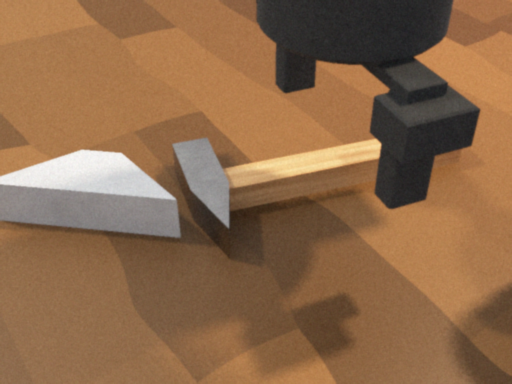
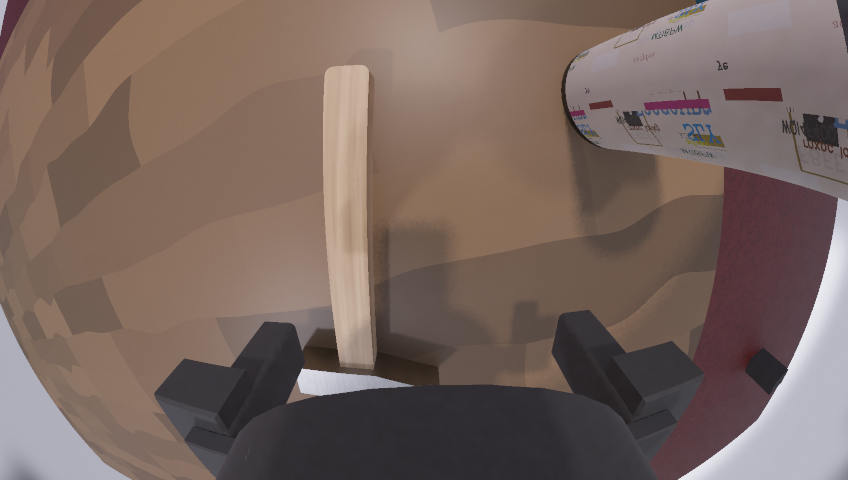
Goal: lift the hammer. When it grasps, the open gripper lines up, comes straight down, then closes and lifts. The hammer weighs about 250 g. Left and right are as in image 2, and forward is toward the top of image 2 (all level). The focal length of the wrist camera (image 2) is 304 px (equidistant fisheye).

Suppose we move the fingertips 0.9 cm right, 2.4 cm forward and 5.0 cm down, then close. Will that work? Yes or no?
No

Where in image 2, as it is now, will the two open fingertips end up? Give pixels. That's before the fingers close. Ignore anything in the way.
(345, 239) and (540, 232)
